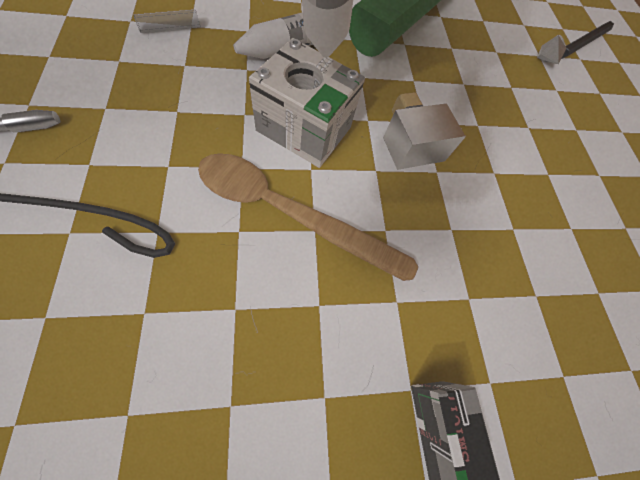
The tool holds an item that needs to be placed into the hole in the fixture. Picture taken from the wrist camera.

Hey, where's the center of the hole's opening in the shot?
(304, 74)
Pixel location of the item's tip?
(325, 52)
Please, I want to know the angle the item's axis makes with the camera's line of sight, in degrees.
34°
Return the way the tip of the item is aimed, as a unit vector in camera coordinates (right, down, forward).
[0.00, 0.00, 1.00]
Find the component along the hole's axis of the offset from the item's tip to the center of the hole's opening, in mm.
13.8 mm
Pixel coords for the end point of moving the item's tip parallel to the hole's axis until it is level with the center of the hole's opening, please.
(322, 78)
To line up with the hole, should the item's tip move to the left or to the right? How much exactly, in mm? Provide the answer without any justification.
Left, 9.5 mm
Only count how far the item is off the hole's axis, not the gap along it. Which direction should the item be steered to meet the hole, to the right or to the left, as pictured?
It should be steered to the left.
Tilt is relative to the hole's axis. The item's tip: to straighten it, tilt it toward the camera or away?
Toward, by 22°.
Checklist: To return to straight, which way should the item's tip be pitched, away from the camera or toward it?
The tip should be pitched 22° toward the camera.
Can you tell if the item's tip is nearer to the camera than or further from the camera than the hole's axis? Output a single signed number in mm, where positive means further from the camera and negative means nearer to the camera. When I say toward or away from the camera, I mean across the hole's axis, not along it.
-0.9
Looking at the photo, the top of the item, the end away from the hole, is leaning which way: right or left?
left
